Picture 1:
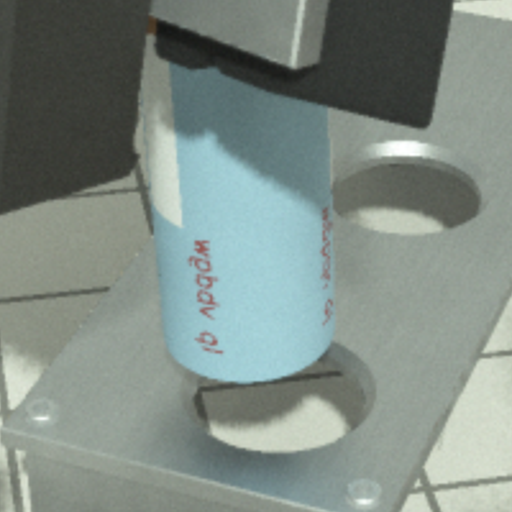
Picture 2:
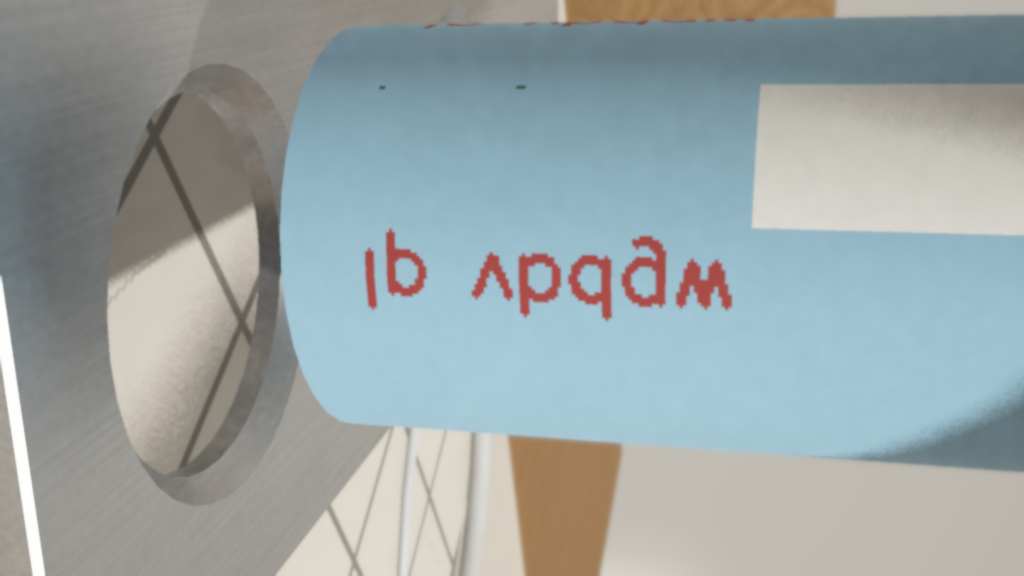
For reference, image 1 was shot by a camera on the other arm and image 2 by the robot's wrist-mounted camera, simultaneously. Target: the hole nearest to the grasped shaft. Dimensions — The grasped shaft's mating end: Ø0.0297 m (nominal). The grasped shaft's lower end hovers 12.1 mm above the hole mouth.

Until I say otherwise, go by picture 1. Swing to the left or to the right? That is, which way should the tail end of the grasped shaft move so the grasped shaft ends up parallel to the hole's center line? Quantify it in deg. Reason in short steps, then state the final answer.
Tip at [249, 327]
30 mm back along its center line: [240, 182]
If it were straight, that would be at [247, 178]
The difference has a component of 7.1 px to the left
At about 6.15 px/mm, that's 7.1 / 6.15 = 1.2 mm
Its tail end leans asin(1.2 / 30) = 2° that way, so its tip points to the right
Answer: 2° right
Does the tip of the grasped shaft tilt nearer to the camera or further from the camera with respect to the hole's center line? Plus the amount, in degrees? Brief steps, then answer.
Tip at [249, 327]
30 mm back along its center line: [240, 182]
If it were straight, that would be at [247, 178]
The difference has a component of 3.0 px nearer to the camera
At about 3.3 px/mm, that's 3.0 / 3.3 = 0.9 mm
Its tail end leans asin(0.9 / 30) = 2° that way, so its tip points further from the camera
Answer: 2° further
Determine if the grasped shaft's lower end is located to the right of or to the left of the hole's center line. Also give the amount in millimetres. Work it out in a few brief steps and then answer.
Tip at [249, 327], hole at [278, 389]
Gap along the axis ≈ 12.1 mm
Pushed straight in, it lands at [249, 382]
Its miss has a component of 28.4 px to the left
Scale that way ≈ 5.69 px/mm
Offset = 28.4 / 5.69 = 5.0 mm
Answer: 5.0 mm left
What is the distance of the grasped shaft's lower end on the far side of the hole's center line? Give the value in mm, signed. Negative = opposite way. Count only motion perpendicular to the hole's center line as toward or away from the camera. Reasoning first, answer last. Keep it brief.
Picture 1: tip at [249, 327], hole at [278, 389]
Picture 2: tip at [367, 226], hole at [226, 285]
Let g be the gap along the axis, d the offset away from picture 1's camera, and s the offset to the right in picture 1
s ≈ -5.0 mm
In picture 1 it looks 10.6 mm out along the axis: 0.79 g + 0.62 d + 0.01 s = 10.6
In picture 2 it looks -5.0 mm across the axis (down is positive): -0.64 d + 0.77 s = -5.0
Solving: g = 12.1 mm, d = 1.8 mm
Answer: 1.8
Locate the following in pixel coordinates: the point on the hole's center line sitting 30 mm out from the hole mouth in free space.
[278, 246]
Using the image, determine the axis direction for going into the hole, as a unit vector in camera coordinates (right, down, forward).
[0.00, 0.78, 0.63]
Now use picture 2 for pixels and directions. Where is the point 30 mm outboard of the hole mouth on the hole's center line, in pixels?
[602, 305]
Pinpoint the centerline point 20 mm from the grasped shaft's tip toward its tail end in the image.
[629, 234]
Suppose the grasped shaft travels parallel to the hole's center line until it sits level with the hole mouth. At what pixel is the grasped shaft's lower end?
[219, 220]
